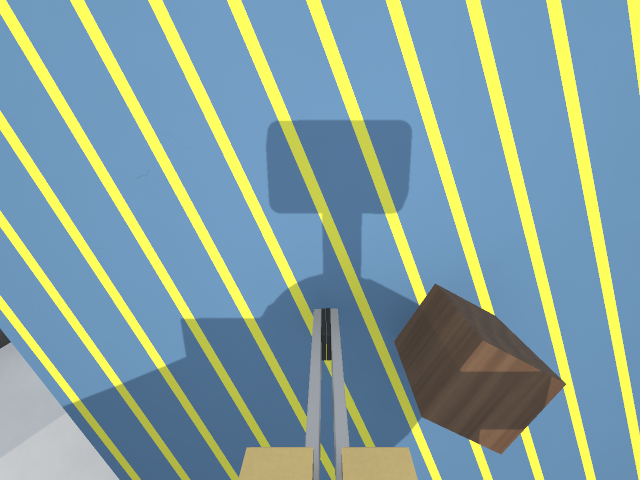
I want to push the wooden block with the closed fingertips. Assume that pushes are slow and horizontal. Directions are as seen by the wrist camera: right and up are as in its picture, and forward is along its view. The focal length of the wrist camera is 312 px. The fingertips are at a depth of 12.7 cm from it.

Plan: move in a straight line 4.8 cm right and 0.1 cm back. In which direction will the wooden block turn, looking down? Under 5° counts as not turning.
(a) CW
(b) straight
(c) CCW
a

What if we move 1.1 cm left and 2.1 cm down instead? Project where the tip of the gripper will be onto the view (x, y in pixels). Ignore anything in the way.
(299, 371)

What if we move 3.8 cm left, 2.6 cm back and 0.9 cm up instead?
(210, 313)

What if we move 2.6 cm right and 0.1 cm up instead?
(390, 317)

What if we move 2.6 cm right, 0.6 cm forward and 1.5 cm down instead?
(385, 350)
